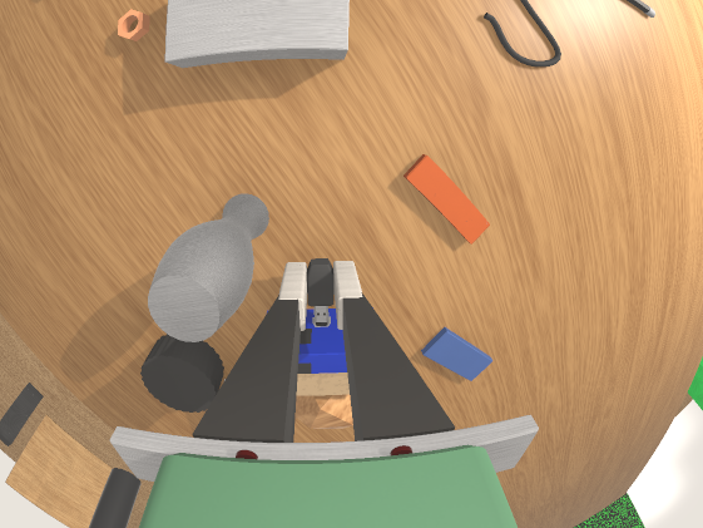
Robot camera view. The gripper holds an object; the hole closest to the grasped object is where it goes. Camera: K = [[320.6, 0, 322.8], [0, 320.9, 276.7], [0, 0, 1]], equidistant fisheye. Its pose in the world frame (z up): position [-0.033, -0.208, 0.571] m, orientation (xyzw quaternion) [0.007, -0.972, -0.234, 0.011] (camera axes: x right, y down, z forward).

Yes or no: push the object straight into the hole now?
Yes. It's lined up and straight, so slide it straight in.

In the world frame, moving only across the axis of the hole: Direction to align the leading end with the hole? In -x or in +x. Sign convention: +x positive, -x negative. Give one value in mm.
0.0

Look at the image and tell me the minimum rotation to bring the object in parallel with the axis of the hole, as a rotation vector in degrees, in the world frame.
[0, 0, 0]

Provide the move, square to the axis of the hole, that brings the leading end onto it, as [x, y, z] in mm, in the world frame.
[0.0, 0.0, 0.0]
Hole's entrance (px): [321, 321]
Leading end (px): [321, 318]
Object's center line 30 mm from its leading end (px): [320, 270]
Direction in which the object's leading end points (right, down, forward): [0.02, 0.89, 0.46]
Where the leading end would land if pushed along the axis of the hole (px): [321, 321]
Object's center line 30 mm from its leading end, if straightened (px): [320, 270]
